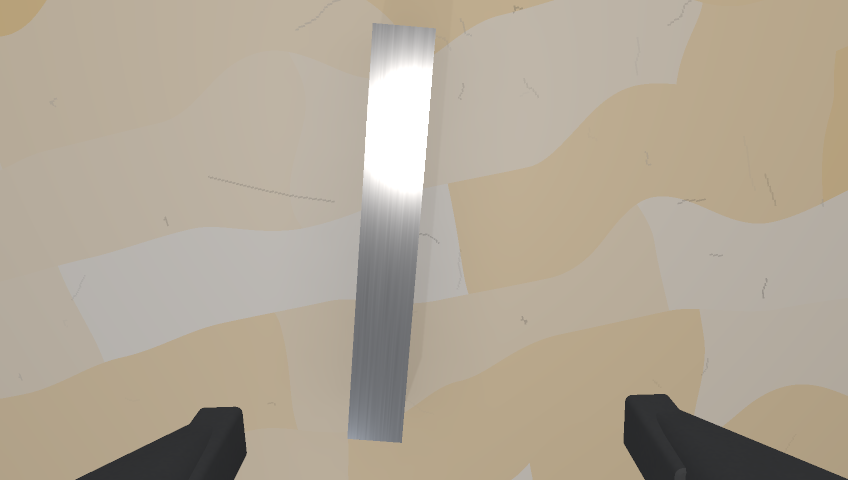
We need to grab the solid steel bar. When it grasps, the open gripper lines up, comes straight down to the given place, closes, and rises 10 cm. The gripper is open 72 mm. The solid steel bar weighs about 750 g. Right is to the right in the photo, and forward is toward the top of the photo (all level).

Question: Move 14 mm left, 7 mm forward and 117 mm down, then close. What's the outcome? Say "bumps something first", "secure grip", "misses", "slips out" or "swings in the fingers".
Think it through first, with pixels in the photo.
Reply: Open fingertips: (294, 248) and (488, 242)
Their height above the table: 24 mm
Way in: clear.
The fingers overlap it by 5 mm from their tips.
Width at the pads: 22 mm
Once gripped, the pads press on it about 5° from head-on.
Weight: about 750 g
Center of mass: (390, 240), 0 mm horizontally from the middle of where it's gripped
The pads can hold that.
Answer: secure grip

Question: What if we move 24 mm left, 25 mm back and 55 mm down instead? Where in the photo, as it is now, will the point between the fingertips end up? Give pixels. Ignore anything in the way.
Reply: (345, 408)
